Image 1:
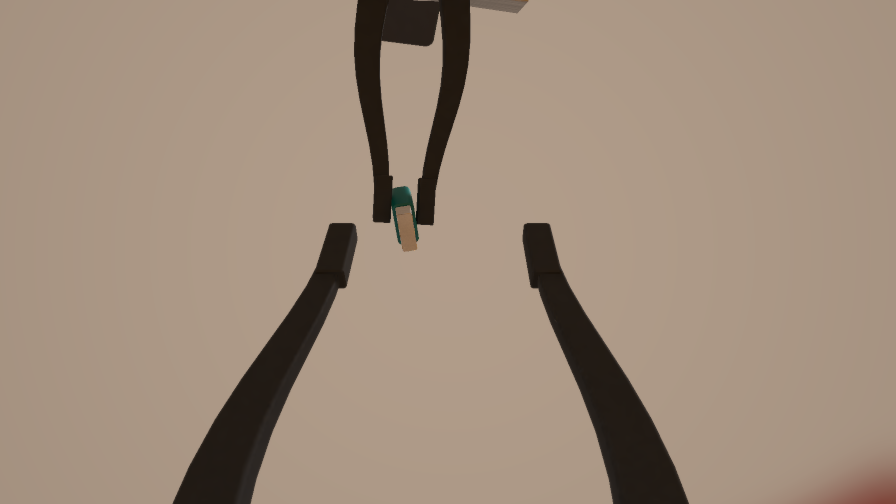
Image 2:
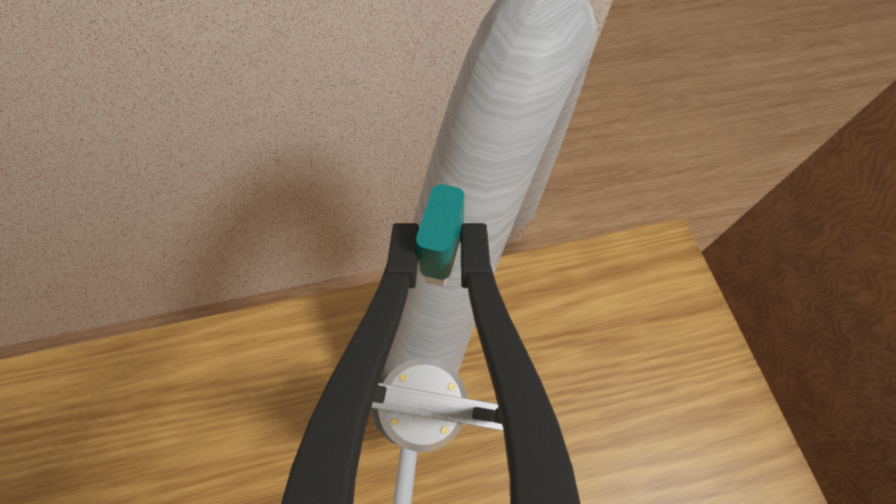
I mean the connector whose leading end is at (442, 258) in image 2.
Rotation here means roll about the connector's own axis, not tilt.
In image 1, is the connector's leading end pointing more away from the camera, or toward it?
toward
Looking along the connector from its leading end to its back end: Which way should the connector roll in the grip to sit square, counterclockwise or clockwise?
clockwise
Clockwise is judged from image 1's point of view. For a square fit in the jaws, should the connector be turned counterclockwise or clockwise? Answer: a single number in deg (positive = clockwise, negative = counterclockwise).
14.1
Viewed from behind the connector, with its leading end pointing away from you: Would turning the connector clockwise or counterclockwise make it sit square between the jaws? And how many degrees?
14.1° counterclockwise
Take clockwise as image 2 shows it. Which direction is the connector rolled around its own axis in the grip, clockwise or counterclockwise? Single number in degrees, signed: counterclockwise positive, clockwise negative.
-14.1
